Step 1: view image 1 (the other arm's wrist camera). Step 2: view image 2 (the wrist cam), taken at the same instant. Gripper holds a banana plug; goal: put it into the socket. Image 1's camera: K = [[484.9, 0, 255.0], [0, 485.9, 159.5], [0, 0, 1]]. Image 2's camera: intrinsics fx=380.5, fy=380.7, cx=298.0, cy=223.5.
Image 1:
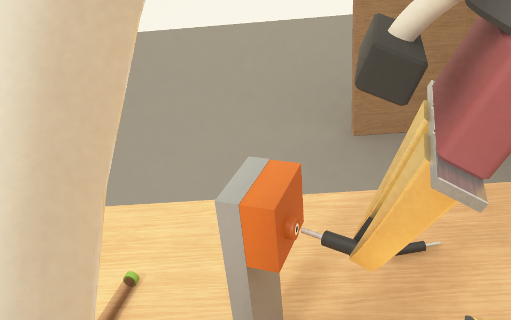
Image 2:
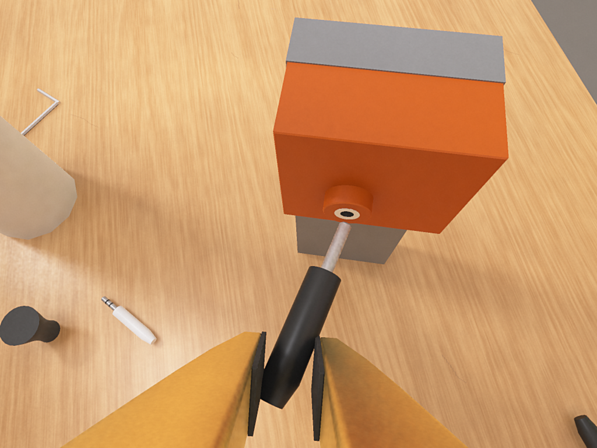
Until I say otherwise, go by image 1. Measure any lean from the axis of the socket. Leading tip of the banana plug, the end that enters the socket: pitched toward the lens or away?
Away
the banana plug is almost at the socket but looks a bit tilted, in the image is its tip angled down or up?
its tip is angled up.
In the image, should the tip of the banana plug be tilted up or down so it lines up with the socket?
down
